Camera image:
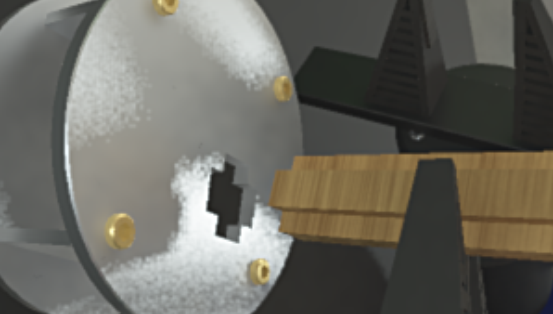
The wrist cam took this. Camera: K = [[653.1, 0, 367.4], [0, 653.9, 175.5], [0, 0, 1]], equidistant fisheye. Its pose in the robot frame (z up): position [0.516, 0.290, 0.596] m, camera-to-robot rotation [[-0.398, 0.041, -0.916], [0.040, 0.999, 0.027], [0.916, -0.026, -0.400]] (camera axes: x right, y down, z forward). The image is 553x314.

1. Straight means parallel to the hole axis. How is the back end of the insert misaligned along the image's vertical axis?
Tilted down

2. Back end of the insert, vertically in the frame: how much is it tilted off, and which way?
2°, down

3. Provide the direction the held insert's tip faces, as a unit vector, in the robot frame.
[-0.26, -0.02, -0.97]

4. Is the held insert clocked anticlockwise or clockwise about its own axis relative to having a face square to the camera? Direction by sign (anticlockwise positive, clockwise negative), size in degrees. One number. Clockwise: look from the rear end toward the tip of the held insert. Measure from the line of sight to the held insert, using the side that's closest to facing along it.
-14

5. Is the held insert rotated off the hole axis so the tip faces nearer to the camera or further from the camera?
Further

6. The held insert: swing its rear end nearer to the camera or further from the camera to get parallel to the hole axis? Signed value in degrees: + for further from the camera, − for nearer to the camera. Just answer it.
+15

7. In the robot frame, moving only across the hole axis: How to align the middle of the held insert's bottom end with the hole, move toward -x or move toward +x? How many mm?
+x, 1 mm

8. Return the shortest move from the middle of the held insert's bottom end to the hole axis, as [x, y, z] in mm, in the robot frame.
[0.9, -0.1, 0.0]

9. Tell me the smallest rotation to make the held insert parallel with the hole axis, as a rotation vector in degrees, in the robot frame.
[1, -15, 0]

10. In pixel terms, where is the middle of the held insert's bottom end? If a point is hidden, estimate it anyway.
(298, 198)

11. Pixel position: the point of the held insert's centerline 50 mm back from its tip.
(509, 206)

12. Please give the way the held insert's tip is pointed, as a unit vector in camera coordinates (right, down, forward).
[-0.78, 0.00, 0.62]

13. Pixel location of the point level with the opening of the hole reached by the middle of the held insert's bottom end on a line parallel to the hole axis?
(234, 199)

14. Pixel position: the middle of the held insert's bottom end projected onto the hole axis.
(296, 198)
